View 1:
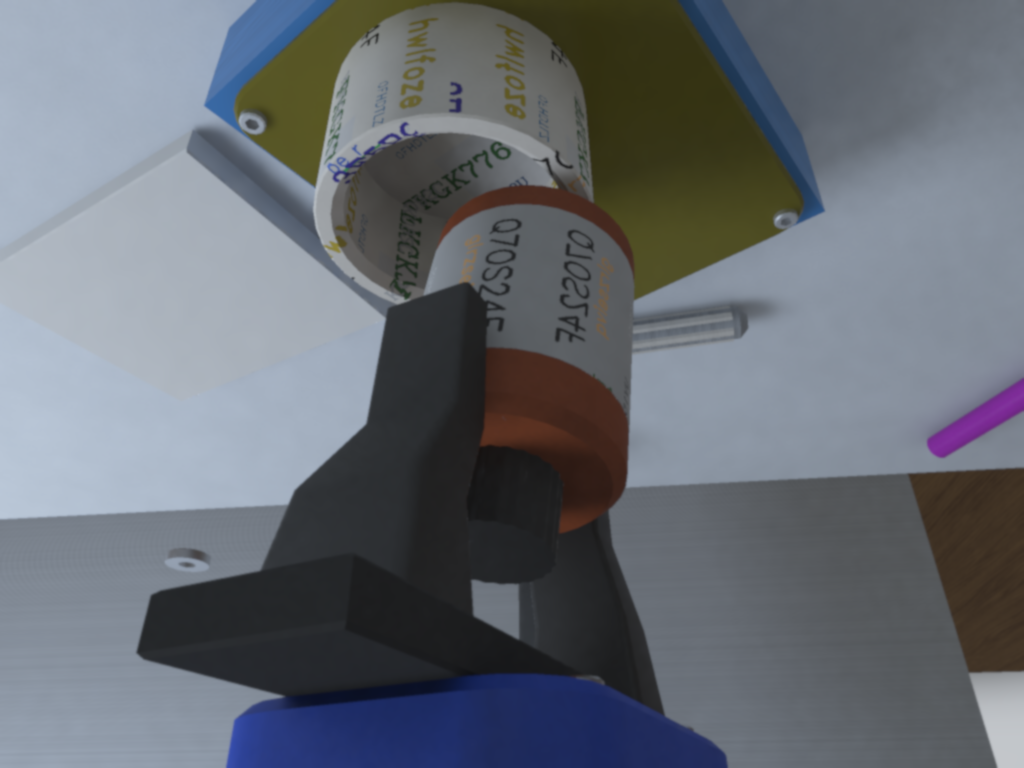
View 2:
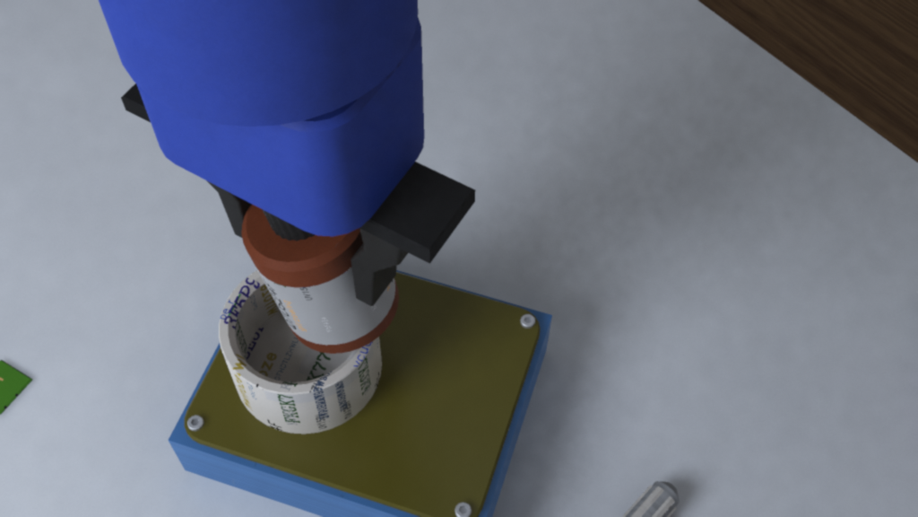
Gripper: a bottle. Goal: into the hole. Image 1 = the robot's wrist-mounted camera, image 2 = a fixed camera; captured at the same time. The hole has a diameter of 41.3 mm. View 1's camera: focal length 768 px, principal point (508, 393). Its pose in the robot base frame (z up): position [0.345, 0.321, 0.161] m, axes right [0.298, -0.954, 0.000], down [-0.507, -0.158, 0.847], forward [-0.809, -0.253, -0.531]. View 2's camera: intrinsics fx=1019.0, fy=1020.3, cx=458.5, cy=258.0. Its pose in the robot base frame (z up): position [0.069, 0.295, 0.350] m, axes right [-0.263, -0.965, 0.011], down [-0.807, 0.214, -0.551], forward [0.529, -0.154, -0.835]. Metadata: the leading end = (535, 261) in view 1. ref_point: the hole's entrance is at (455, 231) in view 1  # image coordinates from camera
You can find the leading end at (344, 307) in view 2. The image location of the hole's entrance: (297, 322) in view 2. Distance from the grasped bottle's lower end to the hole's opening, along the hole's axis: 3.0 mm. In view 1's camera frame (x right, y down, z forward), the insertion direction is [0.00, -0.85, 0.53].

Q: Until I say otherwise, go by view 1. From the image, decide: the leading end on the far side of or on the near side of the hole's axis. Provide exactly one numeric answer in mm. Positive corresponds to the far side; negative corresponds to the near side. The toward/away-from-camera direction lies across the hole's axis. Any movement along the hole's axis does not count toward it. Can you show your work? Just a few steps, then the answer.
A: View 1: leading end at (535, 261), hole at (455, 231)
View 2: leading end at (344, 307), hole at (297, 322)
Let g be the gap along the axis, d the offset away from view 1's camera, and s the offset to the right in view 1
s ≈ 15.1 mm
In view 1 it looks 4.6 mm out along the axis: 0.72 g + 0.69 d - 0.05 s = 4.6
In view 2 it looks 1.1 mm out along the axis: 0.51 g - 0.83 d + 0.22 s = 1.1
Solving: g = 3.1 mm, d = 4.6 mm
Answer: 4.6
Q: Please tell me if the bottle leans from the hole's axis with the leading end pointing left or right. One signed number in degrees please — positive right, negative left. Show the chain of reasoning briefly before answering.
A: Leading end at (535, 261)
50 mm back along its center line: (500, 484)
If it were straight, that would be at (541, 506)
The difference has a component of 42.4 px left
At about 6.63 px/mm, that's 42.4 / 6.63 = 6.4 mm
Its back end leans asin(6.4 / 50) = 7° that way, so its leading end points right
Answer: 7
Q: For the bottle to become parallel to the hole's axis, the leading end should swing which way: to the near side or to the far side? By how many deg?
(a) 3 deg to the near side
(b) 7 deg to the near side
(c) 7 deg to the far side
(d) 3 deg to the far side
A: b
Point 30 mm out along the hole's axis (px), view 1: (448, 365)
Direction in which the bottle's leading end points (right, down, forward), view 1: [0.13, -0.77, 0.63]
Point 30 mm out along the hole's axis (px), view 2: (285, 272)
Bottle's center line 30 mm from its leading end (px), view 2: (319, 254)
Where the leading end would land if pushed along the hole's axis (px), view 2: (345, 312)
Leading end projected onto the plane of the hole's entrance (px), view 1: (535, 249)
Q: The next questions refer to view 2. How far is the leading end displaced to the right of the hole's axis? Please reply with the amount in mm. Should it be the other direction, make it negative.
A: 15.8
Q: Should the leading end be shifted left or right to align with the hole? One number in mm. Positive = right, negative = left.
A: -15.8
